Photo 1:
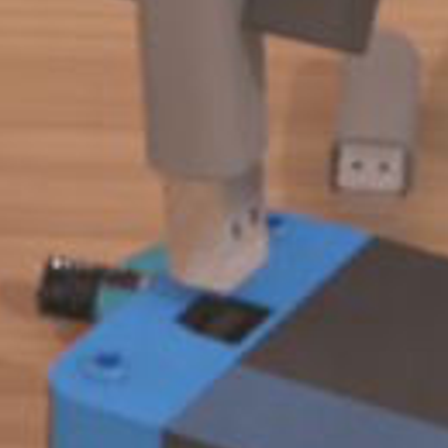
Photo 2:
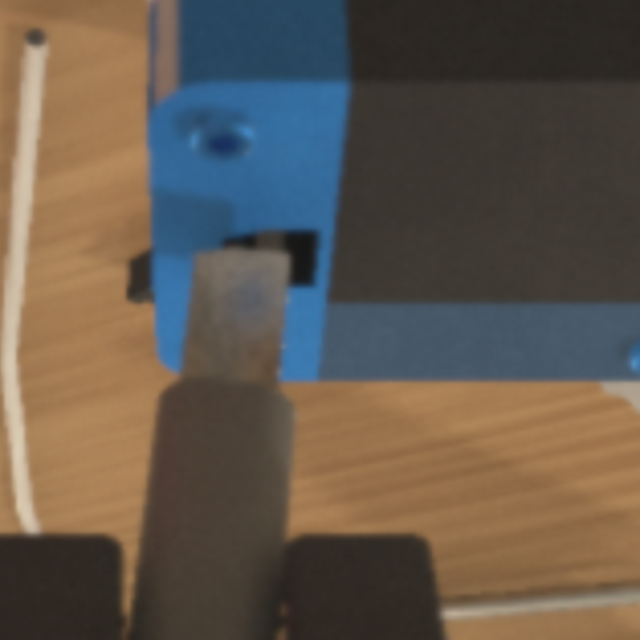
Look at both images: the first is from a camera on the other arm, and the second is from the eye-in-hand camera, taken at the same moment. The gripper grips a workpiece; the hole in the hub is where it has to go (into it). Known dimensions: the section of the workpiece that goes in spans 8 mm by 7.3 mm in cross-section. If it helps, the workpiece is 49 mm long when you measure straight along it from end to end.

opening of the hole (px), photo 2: [269, 259]
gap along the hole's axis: 3.1 mm
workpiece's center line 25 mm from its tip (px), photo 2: [209, 582]
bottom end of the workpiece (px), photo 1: [215, 270]
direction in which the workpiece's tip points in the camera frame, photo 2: [0.10, -0.79, 0.60]
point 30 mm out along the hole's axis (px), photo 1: [233, 33]

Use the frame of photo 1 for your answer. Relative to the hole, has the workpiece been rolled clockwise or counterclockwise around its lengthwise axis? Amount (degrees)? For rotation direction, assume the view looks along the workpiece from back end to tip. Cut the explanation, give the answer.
0°
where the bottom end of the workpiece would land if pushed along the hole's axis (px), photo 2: [241, 240]
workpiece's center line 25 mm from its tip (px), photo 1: [200, 31]
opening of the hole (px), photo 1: [221, 317]
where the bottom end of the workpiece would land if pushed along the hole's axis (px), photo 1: [214, 299]
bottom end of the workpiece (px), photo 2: [241, 274]

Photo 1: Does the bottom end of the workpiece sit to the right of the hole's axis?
no

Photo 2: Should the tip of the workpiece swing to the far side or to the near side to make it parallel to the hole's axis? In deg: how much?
0°
